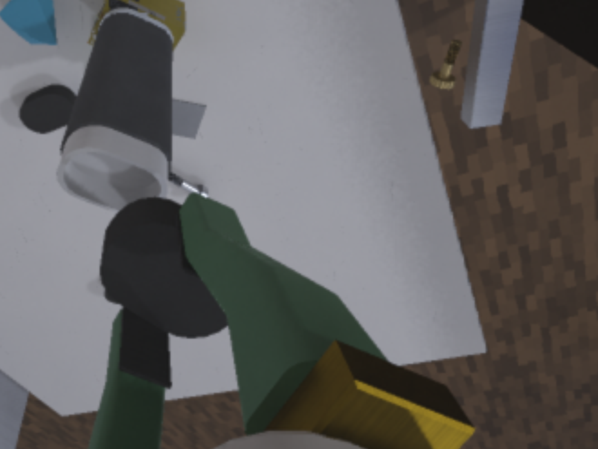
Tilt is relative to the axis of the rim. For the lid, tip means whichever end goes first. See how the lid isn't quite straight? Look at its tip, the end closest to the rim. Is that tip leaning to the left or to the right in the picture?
Left
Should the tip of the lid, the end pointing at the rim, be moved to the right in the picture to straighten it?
Yes
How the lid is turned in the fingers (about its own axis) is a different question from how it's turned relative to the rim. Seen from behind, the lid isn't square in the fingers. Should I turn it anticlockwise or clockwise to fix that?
anticlockwise
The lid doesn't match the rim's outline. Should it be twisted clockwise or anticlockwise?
anticlockwise
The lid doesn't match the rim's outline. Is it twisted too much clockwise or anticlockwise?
clockwise
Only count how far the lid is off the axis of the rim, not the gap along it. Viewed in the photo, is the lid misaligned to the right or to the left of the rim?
Right
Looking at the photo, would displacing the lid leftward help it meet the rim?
Yes
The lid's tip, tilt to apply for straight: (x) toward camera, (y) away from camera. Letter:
x
